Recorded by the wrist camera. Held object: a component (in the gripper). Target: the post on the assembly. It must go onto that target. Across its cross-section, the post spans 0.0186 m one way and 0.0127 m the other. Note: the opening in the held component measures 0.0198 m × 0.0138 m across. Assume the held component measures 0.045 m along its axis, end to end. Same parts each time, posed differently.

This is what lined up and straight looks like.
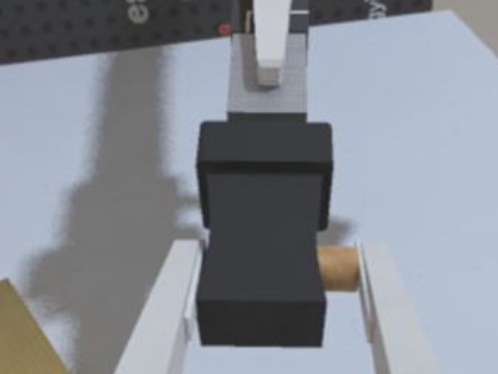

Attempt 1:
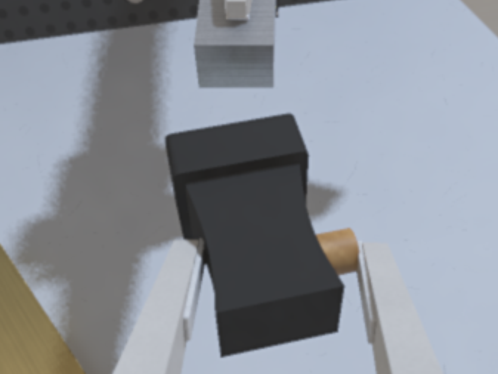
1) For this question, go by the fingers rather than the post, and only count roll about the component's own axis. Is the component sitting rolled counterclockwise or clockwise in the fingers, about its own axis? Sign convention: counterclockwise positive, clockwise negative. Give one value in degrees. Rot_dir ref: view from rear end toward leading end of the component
0
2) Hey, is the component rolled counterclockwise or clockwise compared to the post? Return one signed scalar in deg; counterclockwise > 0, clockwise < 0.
-1
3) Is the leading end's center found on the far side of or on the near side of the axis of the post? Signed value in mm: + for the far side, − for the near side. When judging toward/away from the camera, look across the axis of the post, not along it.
6.9
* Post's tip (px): (234, 67)
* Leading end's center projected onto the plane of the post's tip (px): (237, 89)

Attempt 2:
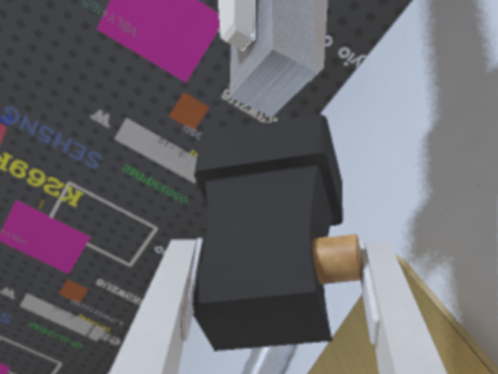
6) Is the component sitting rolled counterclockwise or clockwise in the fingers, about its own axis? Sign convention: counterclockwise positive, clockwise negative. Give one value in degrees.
14
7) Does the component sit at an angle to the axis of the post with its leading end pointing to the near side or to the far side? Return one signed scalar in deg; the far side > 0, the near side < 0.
8
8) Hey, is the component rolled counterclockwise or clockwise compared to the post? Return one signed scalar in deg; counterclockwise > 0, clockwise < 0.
-41
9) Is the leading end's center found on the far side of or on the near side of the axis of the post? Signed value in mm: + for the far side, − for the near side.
3.6
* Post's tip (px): (272, 85)
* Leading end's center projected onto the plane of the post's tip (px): (273, 95)

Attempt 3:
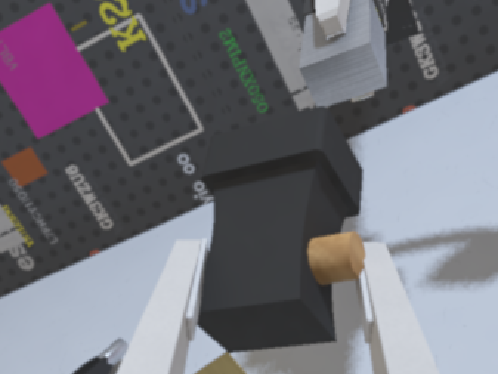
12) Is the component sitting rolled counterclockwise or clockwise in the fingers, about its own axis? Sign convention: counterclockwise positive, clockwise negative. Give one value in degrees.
27
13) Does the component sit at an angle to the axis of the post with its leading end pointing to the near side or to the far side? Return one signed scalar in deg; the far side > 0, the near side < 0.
-13
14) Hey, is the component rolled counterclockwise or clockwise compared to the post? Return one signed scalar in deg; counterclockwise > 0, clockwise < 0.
1
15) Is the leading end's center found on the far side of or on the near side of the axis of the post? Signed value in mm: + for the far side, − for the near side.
4.7
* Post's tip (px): (343, 77)
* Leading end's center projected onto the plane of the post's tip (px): (296, 90)

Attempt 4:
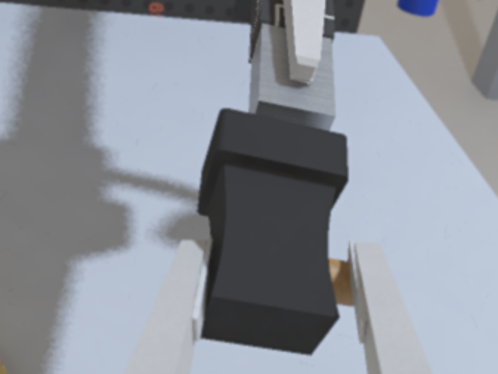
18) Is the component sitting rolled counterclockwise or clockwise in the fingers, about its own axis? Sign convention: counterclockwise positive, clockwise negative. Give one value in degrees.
-16
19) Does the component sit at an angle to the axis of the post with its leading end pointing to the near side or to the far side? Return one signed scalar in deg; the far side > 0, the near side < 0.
-3
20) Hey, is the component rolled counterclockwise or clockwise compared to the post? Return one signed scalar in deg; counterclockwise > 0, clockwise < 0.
-2
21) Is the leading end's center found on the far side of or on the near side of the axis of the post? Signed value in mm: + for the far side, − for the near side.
-2.0
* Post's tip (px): (290, 128)
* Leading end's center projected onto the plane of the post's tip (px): (272, 121)
